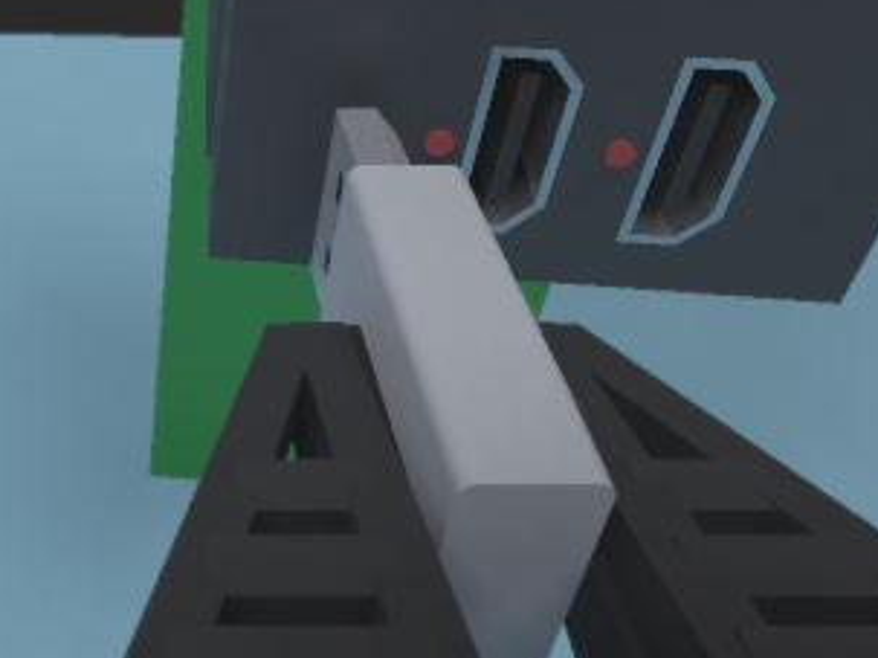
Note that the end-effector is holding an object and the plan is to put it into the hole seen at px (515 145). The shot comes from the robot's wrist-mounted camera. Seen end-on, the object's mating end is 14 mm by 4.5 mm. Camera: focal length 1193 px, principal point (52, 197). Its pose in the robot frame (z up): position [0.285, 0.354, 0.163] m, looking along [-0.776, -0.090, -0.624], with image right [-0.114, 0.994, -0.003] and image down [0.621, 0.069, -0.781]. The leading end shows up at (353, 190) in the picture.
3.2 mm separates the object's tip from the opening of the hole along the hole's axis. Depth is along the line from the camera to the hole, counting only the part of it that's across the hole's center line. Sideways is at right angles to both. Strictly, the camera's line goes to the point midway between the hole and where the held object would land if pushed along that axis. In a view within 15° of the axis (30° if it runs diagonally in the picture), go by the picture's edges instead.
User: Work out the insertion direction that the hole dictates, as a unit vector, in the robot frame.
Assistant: [-1.00, 0.00, 0.00]
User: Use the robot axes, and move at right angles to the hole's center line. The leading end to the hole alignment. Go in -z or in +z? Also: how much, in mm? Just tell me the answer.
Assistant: +z, 2 mm
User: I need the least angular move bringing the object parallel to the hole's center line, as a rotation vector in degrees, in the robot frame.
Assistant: [0, 3, -7]
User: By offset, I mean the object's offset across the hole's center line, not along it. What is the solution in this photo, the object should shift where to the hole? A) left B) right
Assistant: B
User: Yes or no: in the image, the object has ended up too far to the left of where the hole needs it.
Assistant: Yes
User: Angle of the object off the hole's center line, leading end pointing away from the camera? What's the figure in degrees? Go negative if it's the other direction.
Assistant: 0
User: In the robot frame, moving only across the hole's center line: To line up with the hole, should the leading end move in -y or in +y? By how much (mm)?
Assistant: +y, 11 mm
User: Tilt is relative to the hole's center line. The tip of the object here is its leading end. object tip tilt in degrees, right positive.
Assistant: -7
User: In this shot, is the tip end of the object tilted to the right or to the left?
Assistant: It's tilted to the left.
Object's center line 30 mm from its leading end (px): (472, 529)
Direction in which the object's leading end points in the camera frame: [0.00, -0.59, 0.81]
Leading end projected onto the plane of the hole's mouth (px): (349, 163)
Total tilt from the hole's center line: 7°
